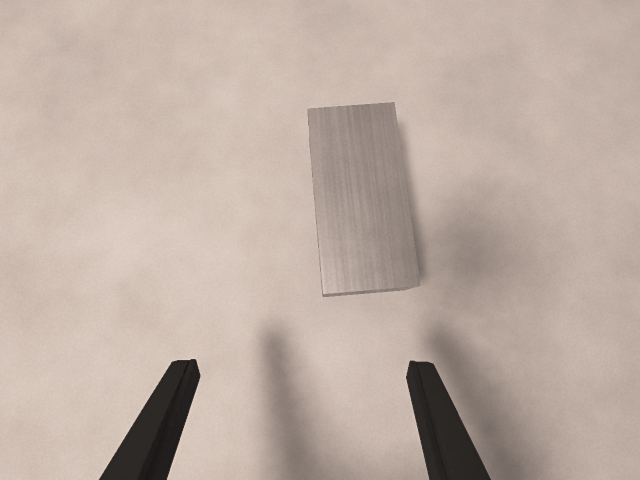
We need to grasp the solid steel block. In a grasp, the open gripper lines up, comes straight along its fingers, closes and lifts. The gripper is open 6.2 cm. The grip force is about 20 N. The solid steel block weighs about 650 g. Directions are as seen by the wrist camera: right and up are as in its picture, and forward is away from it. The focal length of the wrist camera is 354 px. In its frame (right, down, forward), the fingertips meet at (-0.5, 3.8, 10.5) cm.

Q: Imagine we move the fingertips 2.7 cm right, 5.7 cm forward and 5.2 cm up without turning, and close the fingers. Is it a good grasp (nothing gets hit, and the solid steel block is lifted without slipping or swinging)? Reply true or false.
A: true
